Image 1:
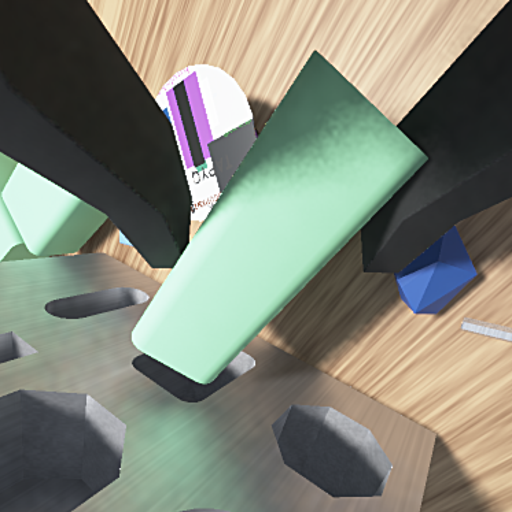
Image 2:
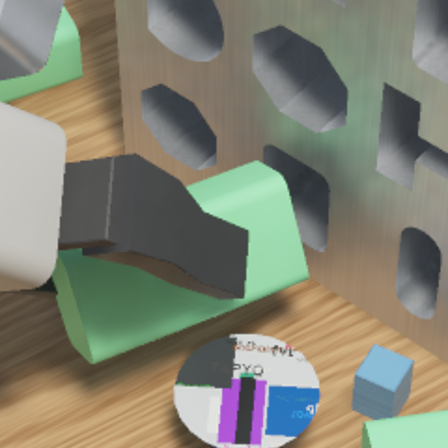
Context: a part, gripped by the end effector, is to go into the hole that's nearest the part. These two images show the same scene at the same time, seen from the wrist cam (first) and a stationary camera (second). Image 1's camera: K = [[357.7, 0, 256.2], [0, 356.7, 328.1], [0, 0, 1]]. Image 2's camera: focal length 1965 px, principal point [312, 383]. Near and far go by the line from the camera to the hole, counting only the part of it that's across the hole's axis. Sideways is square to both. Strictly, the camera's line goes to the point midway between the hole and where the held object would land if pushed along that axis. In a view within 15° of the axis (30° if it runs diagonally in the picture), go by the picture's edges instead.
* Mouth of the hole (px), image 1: [198, 361]
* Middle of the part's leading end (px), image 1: [187, 326]
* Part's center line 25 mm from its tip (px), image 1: [230, 271]
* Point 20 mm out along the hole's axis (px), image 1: [210, 308]
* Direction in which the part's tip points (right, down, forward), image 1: [-0.58, 0.61, 0.55]
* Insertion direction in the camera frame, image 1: [-0.26, 0.86, 0.44]
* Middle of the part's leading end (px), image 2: [281, 220]
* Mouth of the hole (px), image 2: [295, 198]
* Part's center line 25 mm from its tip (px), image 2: [211, 247]
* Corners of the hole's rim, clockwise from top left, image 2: [263, 139], [330, 179], [326, 256], [262, 217]
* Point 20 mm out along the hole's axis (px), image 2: [256, 235]
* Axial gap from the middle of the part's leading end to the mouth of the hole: 12.7 mm
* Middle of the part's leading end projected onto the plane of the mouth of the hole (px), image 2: [306, 197]
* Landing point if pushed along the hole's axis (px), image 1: [181, 359]
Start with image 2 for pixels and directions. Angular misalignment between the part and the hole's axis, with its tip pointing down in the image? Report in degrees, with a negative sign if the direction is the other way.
21
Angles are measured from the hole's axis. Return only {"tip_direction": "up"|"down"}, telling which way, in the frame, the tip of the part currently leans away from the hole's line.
{"tip_direction": "down"}
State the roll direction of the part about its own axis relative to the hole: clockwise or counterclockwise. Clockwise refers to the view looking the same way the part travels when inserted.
Counterclockwise
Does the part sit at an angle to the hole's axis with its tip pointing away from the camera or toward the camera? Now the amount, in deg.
Toward, 12°
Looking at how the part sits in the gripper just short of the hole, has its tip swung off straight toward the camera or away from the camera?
Its tip has swung 12° toward the camera.
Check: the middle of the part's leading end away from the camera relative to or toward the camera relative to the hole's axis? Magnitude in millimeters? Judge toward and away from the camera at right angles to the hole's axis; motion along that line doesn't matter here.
Toward, 5.4 mm
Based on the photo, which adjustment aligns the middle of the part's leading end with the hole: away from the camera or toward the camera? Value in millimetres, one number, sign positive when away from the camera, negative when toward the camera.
5.4
